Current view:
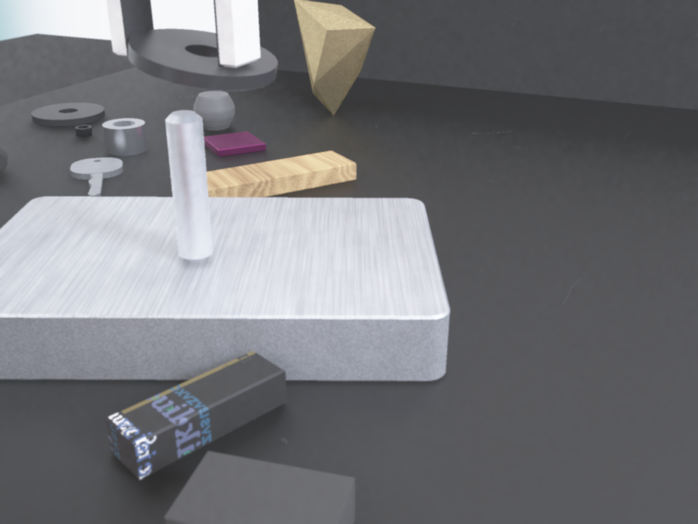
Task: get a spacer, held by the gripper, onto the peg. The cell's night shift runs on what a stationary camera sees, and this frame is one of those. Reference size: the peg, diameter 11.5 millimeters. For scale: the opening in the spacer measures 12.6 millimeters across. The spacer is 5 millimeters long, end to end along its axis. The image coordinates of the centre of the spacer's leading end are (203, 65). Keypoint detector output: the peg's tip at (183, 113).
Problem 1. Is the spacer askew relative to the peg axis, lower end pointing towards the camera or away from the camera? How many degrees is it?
away, 7.0°
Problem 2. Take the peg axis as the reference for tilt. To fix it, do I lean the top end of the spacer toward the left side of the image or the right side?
Left side
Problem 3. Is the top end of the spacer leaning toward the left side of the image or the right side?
Right side
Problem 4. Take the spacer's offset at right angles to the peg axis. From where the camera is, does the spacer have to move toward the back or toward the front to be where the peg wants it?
front
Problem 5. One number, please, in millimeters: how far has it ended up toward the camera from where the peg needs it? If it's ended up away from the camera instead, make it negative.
-10.1 mm
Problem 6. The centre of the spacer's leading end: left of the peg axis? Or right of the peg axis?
right
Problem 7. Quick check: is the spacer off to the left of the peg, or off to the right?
It's off to the right.
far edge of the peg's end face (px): (183, 110)
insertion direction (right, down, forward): [-0.01, 0.91, 0.43]
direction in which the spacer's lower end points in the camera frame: [-0.19, 0.85, 0.49]
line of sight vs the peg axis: 76.0°
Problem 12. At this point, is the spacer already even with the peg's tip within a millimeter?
no
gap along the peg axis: 12.8 mm
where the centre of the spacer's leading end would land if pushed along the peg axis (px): (206, 104)
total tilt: 11.6°
